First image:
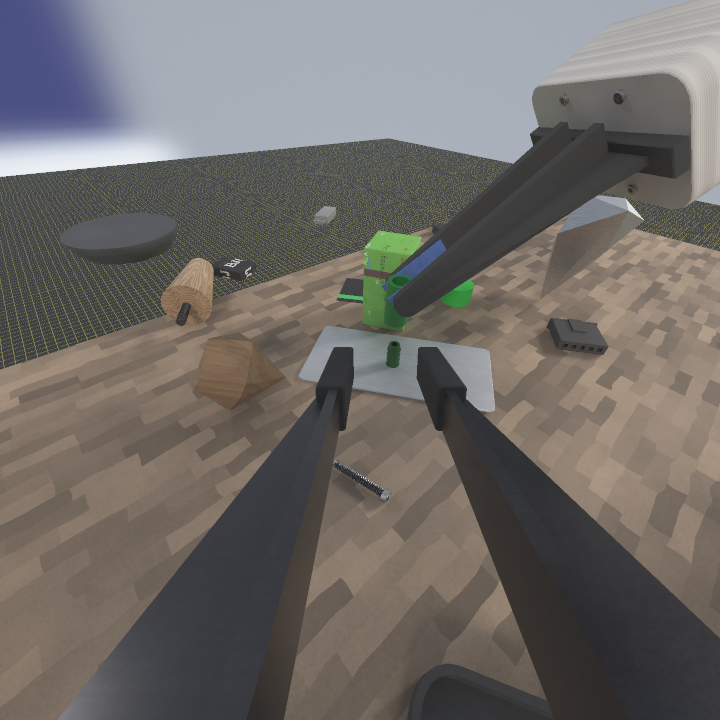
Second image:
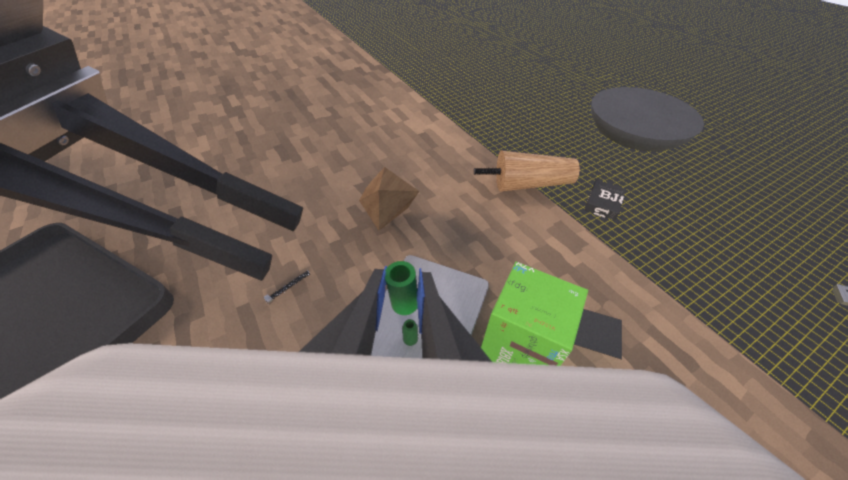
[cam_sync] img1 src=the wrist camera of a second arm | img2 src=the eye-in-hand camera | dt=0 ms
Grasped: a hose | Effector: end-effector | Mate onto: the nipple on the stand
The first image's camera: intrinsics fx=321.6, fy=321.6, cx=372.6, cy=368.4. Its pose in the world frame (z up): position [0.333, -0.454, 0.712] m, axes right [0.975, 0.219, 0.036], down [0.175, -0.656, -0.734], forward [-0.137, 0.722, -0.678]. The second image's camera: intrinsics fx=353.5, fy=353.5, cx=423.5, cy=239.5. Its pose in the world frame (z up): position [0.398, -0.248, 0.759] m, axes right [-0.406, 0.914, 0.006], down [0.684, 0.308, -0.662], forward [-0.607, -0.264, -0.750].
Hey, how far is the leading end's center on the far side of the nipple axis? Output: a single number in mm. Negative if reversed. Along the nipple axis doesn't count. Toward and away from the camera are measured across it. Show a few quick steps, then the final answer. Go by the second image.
The second image: leading end at (405, 303), nipple at (409, 324)
The first image: leading end at (395, 320), nipple at (394, 344)
Let g be the gap along the axis, d the offset away from the second image's camera, and s the offset to the right in the second image
s ≈ -1.7 mm
In the second image it looks 10.9 mm out along the axis: 0.47 g + 0.88 d + 0.01 s = 10.9
In the first image it looks 14.2 mm out along the axis: 0.79 g - 0.23 d + 0.57 s = 14.2
Solving: g = 19.7 mm, d = 1.9 mm
=> 1.9
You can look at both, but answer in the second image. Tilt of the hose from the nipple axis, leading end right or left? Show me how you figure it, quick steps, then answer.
Leading end at (405, 303)
20 mm back along its center line: (401, 281)
If it were straight, that would be at (403, 280)
The difference has a component of 2.5 px left
At about 2.16 px/mm, that's 2.5 / 2.16 = 1.2 mm
Its top leans asin(1.2 / 20) = 3° that way, so its leading end points right
=> right
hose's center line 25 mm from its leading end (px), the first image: (400, 283)
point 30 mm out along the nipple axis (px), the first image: (398, 303)
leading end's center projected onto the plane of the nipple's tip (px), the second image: (406, 322)
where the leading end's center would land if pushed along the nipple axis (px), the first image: (392, 346)
